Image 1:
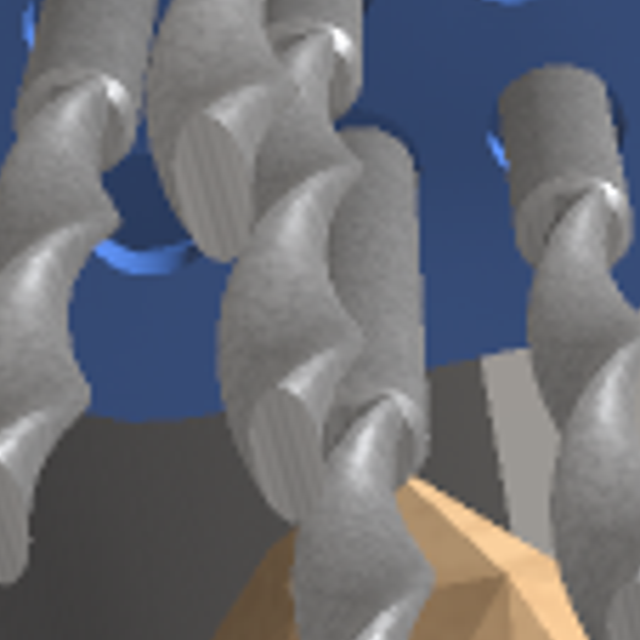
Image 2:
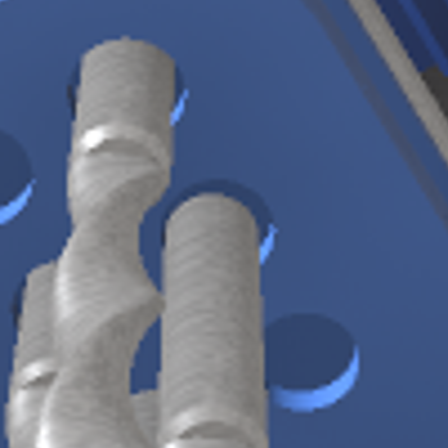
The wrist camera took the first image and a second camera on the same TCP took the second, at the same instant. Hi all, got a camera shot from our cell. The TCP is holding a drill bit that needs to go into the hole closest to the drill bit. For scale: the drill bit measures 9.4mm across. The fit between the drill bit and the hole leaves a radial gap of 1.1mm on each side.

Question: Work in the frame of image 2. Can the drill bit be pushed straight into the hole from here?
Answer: Yes. It's lined up and straight, so push it straight in.
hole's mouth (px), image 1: [352, 171]
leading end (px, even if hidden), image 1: [359, 172]
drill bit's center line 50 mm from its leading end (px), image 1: [363, 513]
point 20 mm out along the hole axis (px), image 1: [353, 289]
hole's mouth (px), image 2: [217, 231]
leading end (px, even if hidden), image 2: [211, 231]
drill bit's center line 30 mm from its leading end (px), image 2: [212, 385]
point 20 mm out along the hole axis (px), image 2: [218, 328]
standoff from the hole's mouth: 1 mm
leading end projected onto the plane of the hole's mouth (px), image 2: [211, 227]
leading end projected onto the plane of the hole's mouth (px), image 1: [359, 166]
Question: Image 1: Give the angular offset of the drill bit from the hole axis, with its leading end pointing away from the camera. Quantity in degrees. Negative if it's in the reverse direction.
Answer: 0
